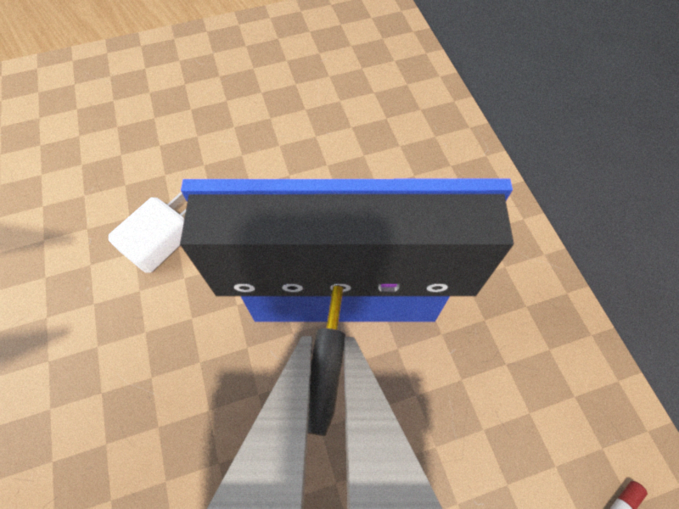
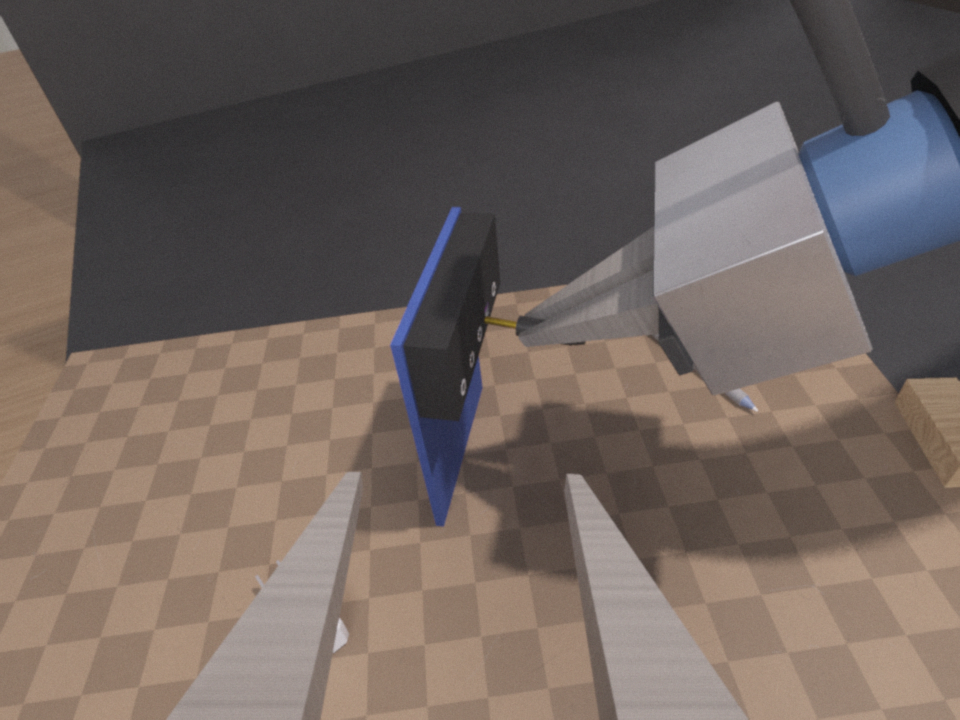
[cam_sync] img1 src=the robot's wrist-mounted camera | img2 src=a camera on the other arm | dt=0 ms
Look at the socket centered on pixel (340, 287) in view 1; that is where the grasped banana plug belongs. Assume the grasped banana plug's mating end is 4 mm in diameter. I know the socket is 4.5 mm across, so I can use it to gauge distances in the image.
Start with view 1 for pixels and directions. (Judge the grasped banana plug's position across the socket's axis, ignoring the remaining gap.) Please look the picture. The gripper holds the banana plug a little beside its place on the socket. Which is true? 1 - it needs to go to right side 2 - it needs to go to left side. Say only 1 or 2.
1

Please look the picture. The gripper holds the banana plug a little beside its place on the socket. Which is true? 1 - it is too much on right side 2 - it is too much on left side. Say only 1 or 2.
2

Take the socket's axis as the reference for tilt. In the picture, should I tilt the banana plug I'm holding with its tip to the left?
Yes

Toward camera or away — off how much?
11 mm toward the camera.

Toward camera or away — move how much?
11 mm away from the camera.

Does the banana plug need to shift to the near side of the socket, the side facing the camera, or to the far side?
far
